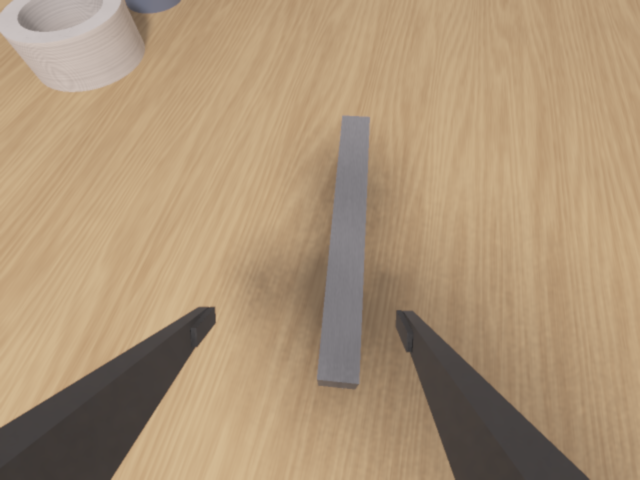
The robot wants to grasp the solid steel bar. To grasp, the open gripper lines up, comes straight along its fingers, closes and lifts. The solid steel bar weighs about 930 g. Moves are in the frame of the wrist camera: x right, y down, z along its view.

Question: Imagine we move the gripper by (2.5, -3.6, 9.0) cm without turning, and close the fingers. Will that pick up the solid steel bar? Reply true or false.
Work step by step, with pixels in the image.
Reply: Open fingertips: (294, 231) and (403, 232)
Their height above the table: 1.9 cm
Way in: clear.
The fingers overlap it by 1.6 cm from their tips.
Width at the pads: 2.2 cm
Once gripped, the pads press on it head-on.
Weight: about 930 g
Center of mass: (347, 231)
The pads can hold that.
Answer: true
